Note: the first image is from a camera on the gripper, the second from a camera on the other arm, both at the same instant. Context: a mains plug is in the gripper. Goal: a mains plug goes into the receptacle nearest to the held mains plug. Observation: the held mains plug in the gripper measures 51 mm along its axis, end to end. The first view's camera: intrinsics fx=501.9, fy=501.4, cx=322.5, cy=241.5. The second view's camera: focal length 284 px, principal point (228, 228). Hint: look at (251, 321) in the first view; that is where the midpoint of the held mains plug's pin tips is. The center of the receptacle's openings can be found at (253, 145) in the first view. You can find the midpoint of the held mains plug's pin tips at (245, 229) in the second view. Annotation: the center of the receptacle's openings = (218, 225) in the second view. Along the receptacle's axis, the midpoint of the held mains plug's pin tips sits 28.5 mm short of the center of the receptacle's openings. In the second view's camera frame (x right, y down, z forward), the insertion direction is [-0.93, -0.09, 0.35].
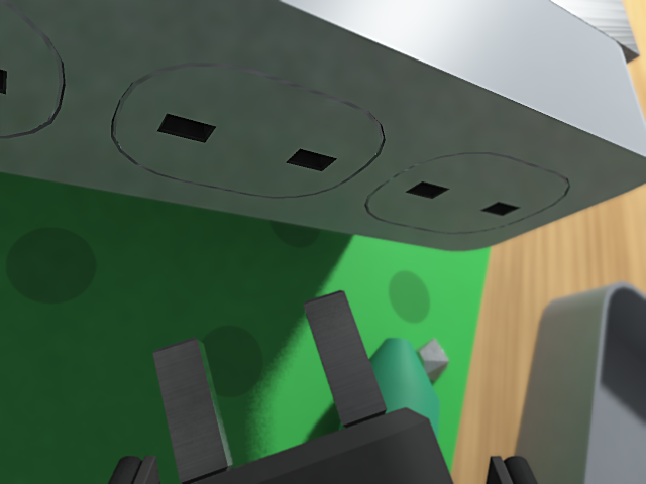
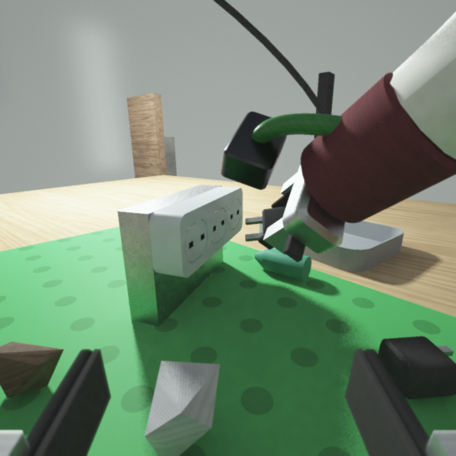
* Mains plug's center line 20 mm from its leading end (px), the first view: (292, 462)
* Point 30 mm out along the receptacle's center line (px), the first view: (254, 328)
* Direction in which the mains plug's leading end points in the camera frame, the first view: [-0.32, -0.89, 0.34]
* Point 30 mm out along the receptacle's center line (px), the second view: (246, 228)
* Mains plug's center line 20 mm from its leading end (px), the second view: (265, 227)
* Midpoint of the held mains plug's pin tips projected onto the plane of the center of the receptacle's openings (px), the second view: (218, 227)
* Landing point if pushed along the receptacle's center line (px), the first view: (250, 151)
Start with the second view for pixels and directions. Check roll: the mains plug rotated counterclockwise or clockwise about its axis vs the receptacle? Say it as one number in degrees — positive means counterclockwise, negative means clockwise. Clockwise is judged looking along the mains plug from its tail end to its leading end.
32
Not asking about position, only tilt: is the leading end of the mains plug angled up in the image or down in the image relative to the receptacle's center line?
Down
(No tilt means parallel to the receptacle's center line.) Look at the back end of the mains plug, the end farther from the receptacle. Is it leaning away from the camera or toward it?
Away
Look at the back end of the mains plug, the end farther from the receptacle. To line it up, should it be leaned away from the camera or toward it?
Toward it
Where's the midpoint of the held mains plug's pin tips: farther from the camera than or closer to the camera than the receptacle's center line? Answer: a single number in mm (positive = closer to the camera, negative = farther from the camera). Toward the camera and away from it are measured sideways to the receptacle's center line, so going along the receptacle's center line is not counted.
-0.8
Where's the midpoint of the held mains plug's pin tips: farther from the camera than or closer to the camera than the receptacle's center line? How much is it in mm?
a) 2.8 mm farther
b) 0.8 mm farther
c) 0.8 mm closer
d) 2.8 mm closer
b
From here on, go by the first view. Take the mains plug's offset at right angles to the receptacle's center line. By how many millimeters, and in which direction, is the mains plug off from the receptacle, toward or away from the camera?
1.7 mm away from the camera
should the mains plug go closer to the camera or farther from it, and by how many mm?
closer to the camera, 1.7 mm
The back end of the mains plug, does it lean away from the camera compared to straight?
No
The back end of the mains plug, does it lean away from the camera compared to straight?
No
